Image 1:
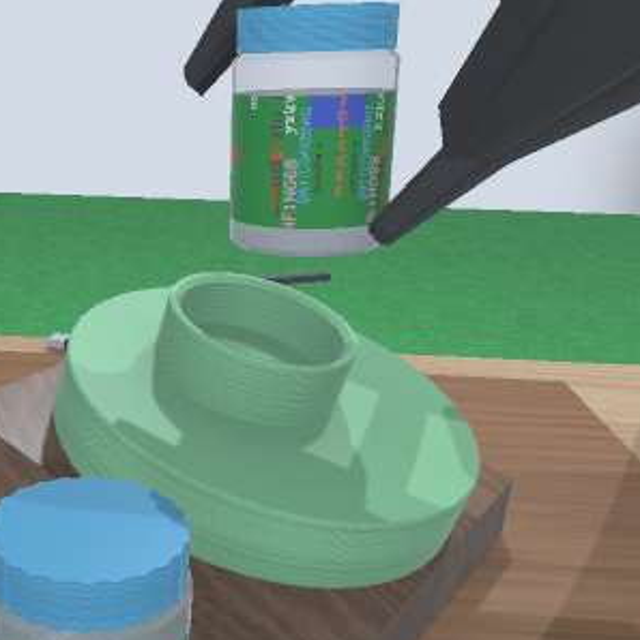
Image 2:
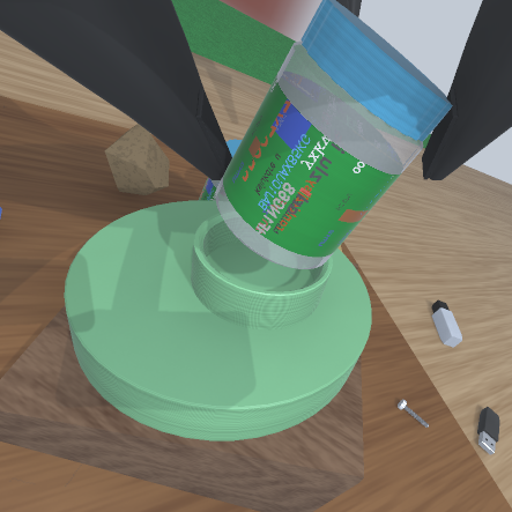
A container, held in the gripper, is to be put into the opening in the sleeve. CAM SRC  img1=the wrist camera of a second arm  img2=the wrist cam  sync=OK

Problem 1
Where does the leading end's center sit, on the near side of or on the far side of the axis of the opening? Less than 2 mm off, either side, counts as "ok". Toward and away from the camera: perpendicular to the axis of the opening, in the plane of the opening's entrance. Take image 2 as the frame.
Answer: Near side
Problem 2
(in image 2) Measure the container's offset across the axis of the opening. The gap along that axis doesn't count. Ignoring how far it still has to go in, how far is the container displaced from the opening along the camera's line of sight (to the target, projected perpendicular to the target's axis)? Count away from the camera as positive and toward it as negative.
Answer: -15.6 mm
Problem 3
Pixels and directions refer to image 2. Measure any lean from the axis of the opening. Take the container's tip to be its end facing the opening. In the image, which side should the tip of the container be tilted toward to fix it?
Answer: Right
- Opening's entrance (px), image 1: (264, 316)
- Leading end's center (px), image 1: (306, 241)
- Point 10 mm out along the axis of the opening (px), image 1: (274, 288)
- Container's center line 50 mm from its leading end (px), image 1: (314, 75)
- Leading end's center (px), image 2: (274, 224)
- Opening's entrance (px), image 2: (266, 246)
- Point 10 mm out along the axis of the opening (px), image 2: (270, 228)
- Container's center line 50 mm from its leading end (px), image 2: (353, 109)
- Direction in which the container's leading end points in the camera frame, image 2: [-0.56, 0.63, 0.54]
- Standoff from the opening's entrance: 22.3 mm
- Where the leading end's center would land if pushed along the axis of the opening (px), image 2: (264, 268)
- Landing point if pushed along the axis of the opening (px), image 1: (284, 303)
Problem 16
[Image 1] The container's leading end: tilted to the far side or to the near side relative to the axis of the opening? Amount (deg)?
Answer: Near side, 7.0 degrees
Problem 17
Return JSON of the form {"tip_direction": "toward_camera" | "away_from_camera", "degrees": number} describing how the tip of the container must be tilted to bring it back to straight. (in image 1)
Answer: {"tip_direction": "away_from_camera", "degrees": 7.0}
